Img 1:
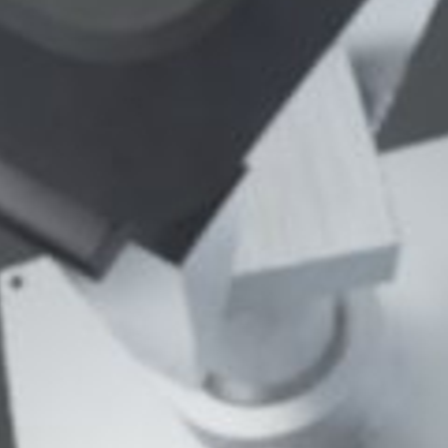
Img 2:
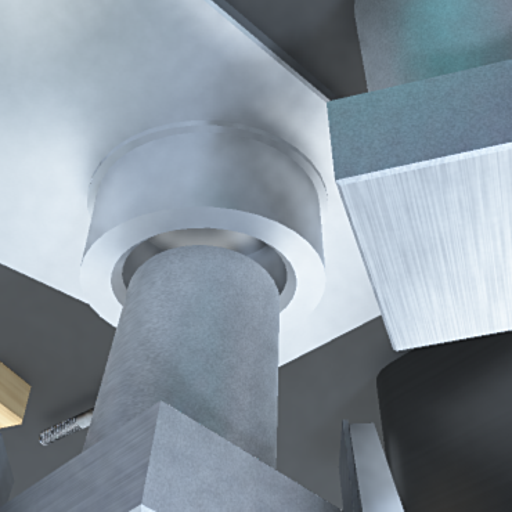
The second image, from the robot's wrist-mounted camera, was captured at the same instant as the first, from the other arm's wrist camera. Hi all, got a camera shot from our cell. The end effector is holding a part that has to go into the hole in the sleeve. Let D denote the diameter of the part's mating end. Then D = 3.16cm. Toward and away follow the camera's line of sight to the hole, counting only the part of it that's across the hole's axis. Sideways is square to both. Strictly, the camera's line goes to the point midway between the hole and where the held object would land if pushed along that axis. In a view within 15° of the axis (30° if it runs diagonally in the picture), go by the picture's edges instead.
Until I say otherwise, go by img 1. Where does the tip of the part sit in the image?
(259,316)
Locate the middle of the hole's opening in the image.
(262,325)
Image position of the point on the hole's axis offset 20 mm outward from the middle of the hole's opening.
(242,277)
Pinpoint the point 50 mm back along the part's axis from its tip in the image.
(253,190)
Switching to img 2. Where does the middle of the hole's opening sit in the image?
(205,286)
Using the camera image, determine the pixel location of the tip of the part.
(204,302)
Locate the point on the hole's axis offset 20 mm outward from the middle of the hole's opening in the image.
(199,373)
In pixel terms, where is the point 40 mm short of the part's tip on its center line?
(177,486)
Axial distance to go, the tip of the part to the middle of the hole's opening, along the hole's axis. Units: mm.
4.1 mm
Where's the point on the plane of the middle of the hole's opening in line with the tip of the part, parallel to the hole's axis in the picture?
(205,285)
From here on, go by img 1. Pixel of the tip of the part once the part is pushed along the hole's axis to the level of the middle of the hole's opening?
(263,325)
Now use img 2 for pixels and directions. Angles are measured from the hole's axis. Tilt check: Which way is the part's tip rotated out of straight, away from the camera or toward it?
The tip is rotated 10.6° away from the camera.
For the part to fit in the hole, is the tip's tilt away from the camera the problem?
Yes
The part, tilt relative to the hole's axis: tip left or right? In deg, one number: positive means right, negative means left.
3.4
